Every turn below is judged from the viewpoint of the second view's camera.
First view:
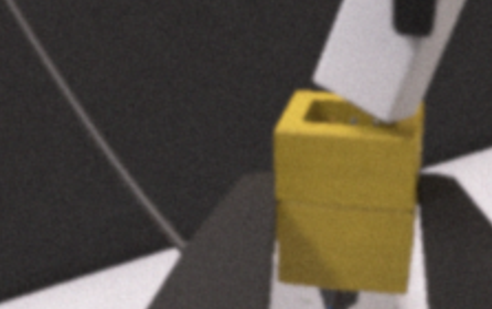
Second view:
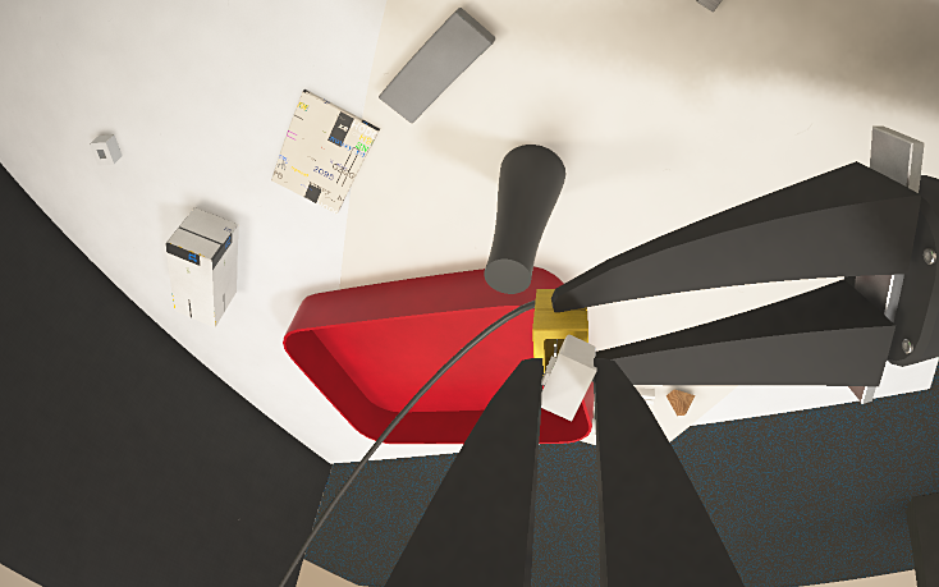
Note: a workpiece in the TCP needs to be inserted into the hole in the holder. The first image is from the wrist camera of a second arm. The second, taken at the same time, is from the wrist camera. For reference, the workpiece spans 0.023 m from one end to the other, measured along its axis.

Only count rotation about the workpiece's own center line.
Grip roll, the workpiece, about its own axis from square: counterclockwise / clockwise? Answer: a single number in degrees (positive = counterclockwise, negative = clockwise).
-24
